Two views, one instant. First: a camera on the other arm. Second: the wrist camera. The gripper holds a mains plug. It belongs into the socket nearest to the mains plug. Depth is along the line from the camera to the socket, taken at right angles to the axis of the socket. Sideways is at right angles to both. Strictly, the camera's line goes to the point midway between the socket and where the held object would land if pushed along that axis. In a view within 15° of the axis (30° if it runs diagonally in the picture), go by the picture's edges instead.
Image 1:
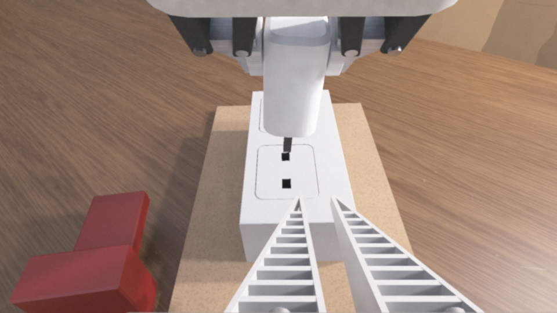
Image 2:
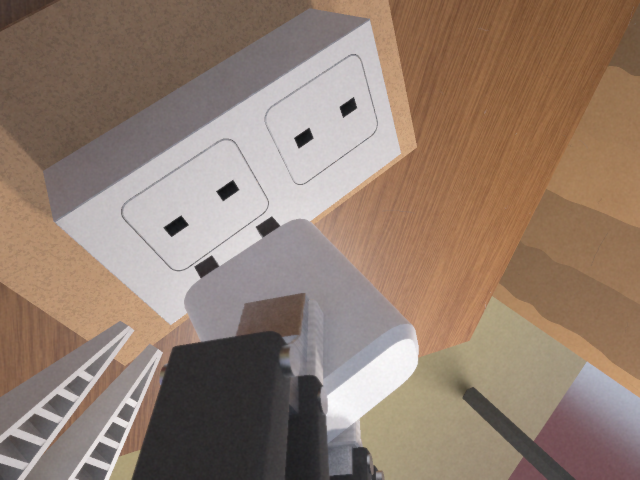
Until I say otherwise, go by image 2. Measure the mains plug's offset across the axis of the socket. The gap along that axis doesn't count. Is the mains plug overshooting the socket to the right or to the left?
right

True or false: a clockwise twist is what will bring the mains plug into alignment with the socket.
False

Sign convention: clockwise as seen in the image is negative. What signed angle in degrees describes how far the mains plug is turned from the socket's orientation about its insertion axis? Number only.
-2

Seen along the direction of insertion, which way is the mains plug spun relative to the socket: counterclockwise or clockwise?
It's spun clockwise.

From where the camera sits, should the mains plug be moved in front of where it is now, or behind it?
in front

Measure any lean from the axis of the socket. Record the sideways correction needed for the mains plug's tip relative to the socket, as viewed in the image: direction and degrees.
Left, 3°

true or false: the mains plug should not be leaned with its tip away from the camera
false

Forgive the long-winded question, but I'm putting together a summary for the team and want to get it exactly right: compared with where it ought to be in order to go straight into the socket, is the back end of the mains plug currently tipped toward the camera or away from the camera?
Away
